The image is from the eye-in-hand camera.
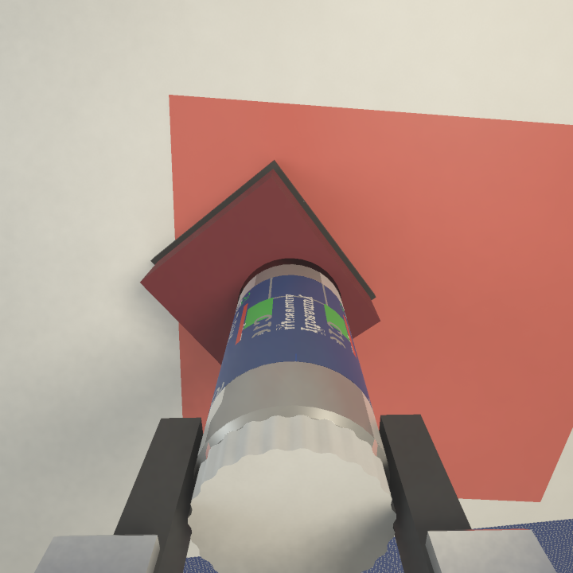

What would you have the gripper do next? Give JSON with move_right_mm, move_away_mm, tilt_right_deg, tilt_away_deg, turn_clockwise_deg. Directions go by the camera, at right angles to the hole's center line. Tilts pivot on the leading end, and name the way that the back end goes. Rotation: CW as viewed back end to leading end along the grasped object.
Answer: {"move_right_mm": 0.0, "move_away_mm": -0.3, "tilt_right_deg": 0, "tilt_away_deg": 0, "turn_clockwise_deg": 0}
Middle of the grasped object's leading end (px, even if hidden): x=290, y=312
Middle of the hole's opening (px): x=289, y=307
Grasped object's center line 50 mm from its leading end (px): x=290, y=362
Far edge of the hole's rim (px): x=290, y=352
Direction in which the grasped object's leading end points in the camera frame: [0.00, -0.40, 0.92]
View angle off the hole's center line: 25°
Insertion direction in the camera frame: [-0.01, -0.40, 0.92]
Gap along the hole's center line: 0.56 cm
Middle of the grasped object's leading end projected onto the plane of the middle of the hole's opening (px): x=289, y=308
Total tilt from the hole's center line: 0°
